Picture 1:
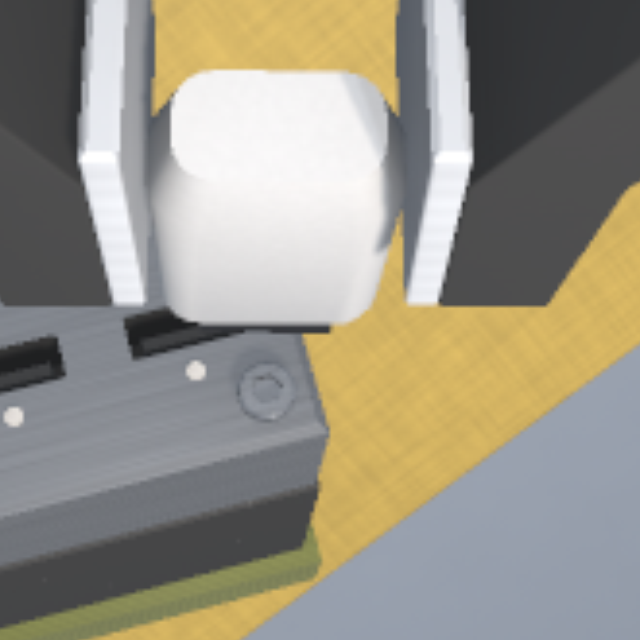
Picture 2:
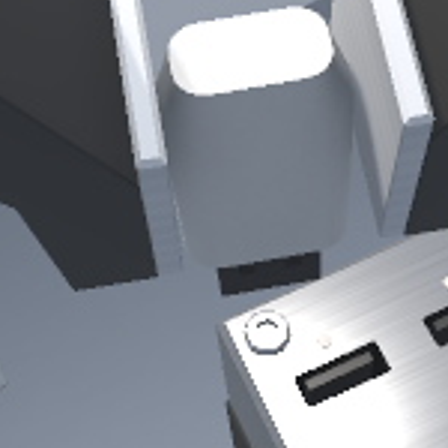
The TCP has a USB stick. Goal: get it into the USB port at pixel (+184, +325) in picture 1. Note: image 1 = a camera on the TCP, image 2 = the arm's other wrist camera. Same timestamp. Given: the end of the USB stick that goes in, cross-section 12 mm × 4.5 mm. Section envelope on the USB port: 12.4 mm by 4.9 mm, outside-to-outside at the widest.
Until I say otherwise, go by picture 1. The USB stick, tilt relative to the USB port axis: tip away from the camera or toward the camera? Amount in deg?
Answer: 0 deg
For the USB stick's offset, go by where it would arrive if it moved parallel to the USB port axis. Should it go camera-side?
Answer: No.
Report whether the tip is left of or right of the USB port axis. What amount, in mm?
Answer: Right, 8.1 mm
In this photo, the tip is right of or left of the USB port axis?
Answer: Right
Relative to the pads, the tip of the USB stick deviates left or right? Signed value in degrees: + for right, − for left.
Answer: -2
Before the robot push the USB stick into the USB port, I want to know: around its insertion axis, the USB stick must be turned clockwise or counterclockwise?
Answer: Counterclockwise
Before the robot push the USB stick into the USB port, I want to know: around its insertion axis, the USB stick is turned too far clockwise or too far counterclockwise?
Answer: Too far clockwise
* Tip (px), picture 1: (265, 309)
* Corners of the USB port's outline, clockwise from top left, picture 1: (122, 317), (234, 290), (246, 332), (132, 361)
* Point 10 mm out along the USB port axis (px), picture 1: (181, 297)
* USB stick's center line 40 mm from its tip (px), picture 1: (278, 138)
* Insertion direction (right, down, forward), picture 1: [-0.03, 0.31, 0.95]
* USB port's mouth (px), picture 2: (342, 374)
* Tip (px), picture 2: (268, 272)
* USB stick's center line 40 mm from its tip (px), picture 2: (251, 65)
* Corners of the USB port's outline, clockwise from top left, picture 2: (292, 377), (374, 339), (392, 370), (308, 409)
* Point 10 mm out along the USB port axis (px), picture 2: (343, 343)
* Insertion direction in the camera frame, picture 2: [0.04, 0.49, 0.87]
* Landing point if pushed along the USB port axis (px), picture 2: (274, 350)
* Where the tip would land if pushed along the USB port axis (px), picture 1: (261, 372)
